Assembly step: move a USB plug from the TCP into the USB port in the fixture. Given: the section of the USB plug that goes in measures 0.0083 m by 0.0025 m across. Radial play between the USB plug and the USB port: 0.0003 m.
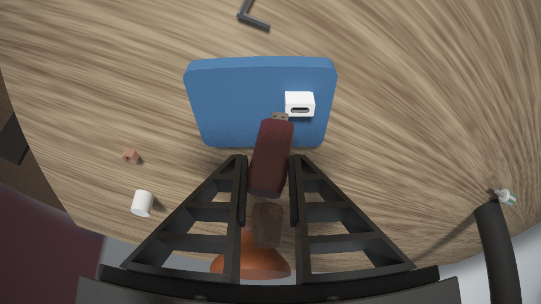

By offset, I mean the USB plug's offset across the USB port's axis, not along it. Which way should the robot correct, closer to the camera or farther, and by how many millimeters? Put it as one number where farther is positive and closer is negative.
+6 mm
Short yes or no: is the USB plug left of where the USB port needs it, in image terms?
Yes
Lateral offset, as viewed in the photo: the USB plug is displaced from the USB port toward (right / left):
Left
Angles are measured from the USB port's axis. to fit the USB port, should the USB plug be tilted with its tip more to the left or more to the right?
left
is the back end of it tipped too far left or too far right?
left
